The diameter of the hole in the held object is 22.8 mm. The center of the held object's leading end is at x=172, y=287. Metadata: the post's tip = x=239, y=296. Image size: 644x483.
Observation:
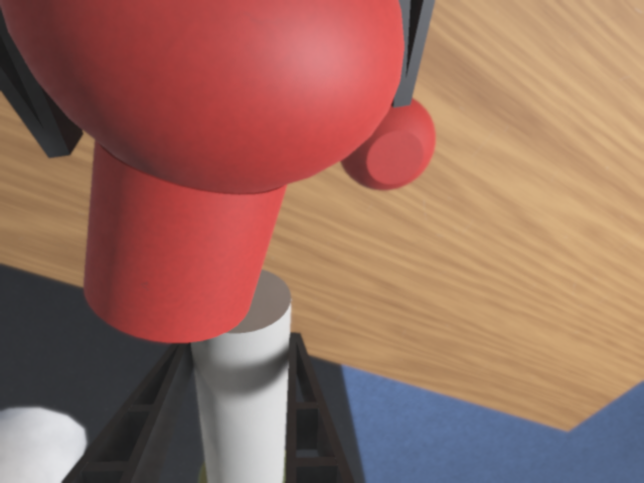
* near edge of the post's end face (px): x=245, y=332
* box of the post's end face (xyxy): [186, 266, 291, 333]
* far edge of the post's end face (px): x=234, y=267
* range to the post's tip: 9.2 cm
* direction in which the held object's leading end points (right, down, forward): [-0.31, 0.83, 0.46]

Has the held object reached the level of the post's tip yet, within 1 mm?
no
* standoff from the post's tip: 13.1 mm
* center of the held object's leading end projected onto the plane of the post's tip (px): x=180, y=345
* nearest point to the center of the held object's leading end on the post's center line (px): x=237, y=243

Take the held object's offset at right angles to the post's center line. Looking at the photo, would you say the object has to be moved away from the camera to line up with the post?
Yes

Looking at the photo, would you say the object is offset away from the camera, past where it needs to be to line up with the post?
No

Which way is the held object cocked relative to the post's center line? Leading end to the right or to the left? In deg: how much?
left, 14°

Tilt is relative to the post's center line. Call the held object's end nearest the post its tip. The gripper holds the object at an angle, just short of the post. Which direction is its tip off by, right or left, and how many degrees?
Left, 14 degrees
